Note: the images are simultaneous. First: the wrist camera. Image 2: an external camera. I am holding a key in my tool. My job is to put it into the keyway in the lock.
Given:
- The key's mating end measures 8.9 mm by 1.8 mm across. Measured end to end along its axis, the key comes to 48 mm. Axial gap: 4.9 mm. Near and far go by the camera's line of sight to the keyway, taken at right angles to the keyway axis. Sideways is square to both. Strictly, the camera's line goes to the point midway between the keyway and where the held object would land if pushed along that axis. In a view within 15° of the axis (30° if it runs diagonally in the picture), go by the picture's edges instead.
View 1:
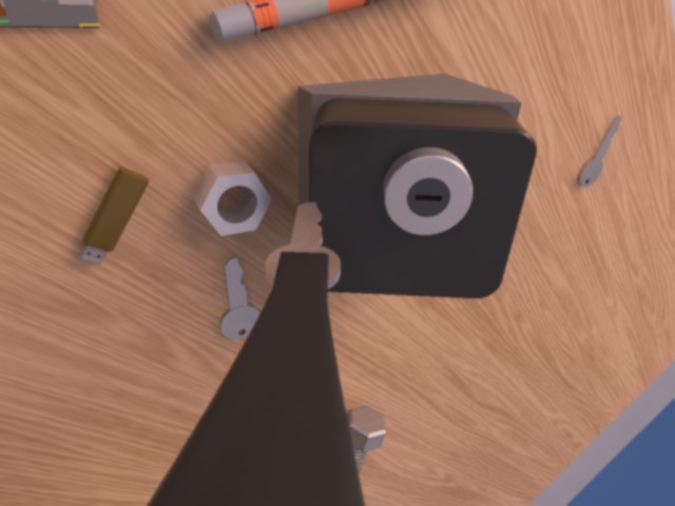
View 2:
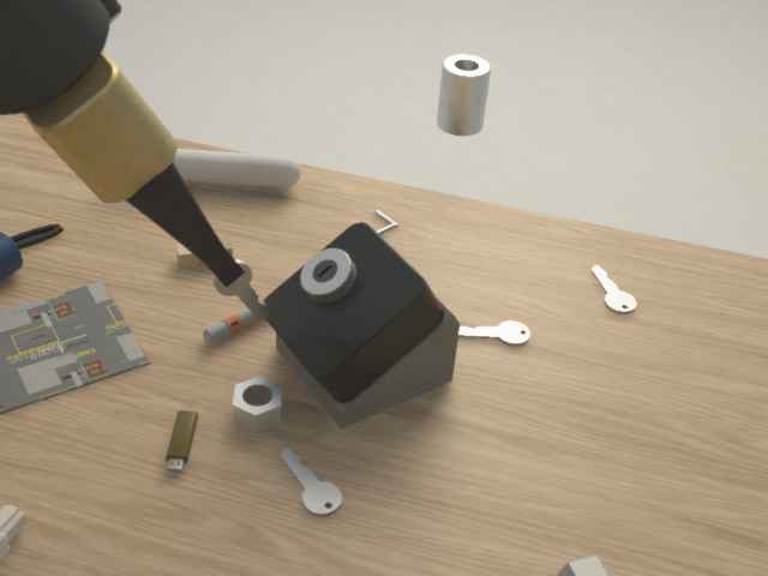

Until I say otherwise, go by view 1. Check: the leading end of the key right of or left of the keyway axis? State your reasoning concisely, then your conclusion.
Tip at [312, 204], keyway at [428, 197]
Gap along the axis ≈ 4.9 mm
Pushed straight in, it lands at [313, 198]
Its miss has a component of 115.2 px left
Scale that way ≈ 2.93 px/mm
Offset = 115.2 / 2.93 = 39.3 mm
Final answer: Left
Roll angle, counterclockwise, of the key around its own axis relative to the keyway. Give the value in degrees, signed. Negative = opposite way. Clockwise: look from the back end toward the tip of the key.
0
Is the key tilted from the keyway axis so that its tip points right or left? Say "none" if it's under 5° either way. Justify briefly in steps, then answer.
Tip at [312, 204]
20 mm back along its center line: [307, 234]
If it were straight, that would be at [307, 234]
The difference has a component of 0.8 px right
At about 3.31 px/mm, that's 0.8 / 3.31 = 0.2 mm
Its back end leans asin(0.2 / 20) = 1° that way, so its tip points left
Final answer: none
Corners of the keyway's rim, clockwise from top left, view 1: [415, 194], [442, 195], [441, 201], [414, 200]
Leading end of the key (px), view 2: [266, 316]
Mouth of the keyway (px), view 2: [325, 271]
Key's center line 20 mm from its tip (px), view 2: [249, 296]
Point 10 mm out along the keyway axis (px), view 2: [317, 261]
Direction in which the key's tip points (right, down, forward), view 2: [0.36, 0.53, 0.77]
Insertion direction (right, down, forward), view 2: [0.36, 0.52, 0.78]
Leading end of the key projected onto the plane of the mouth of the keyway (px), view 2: [271, 320]
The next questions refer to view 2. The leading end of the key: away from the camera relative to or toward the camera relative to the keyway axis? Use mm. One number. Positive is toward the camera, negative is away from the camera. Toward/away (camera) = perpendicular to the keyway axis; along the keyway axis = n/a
+2.5
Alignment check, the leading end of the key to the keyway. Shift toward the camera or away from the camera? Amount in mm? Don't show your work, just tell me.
2.5 mm away
